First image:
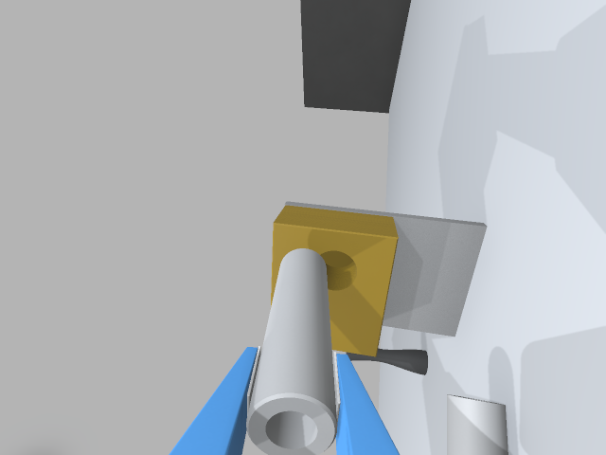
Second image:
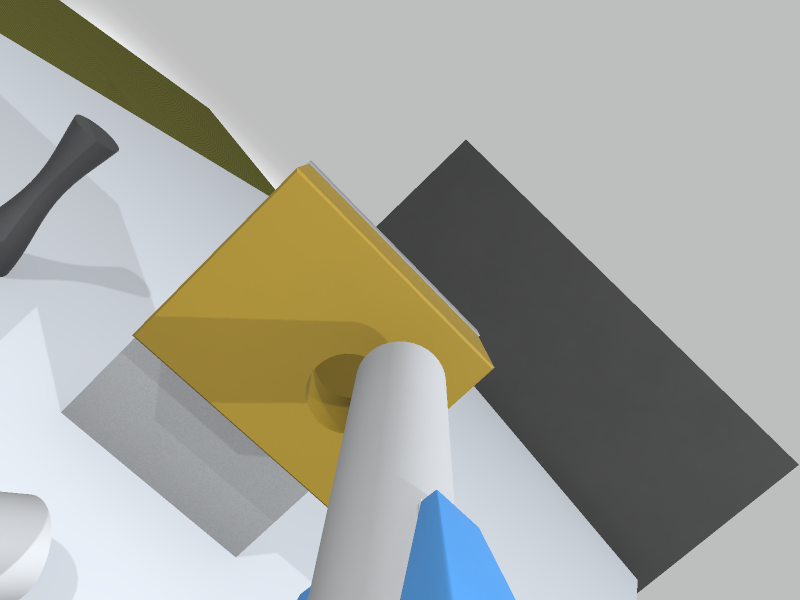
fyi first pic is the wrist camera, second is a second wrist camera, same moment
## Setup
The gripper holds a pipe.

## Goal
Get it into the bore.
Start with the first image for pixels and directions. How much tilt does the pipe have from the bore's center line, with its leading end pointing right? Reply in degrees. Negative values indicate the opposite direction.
-7
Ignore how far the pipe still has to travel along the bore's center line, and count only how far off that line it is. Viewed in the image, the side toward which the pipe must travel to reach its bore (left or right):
Right
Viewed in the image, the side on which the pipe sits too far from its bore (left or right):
Left
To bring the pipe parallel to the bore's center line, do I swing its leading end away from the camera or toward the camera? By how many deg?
toward, 3°
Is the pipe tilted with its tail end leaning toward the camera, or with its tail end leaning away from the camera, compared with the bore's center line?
toward
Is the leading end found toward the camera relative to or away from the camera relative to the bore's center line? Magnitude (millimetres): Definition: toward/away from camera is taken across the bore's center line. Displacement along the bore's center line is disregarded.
toward, 3 mm
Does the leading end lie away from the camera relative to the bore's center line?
no
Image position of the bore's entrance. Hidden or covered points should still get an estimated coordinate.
[334, 271]
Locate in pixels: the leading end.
[303, 269]
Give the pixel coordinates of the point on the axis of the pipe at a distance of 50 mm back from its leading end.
[298, 329]
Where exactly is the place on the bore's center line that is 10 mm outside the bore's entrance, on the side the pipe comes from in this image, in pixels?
[333, 280]
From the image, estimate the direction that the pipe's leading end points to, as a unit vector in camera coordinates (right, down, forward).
[0.03, -0.34, 0.94]
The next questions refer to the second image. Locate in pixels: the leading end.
[400, 382]
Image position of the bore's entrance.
[348, 394]
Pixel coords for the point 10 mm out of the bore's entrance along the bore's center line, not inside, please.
[346, 408]
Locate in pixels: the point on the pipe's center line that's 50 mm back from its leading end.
[392, 497]
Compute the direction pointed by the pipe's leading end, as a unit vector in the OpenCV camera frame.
[0.03, -0.34, 0.94]
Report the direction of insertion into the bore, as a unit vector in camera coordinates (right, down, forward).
[-0.03, -0.24, 0.97]
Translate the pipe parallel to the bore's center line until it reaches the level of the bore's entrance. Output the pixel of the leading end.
[399, 368]
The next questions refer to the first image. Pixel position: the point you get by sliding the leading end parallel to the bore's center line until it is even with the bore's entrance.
[306, 259]
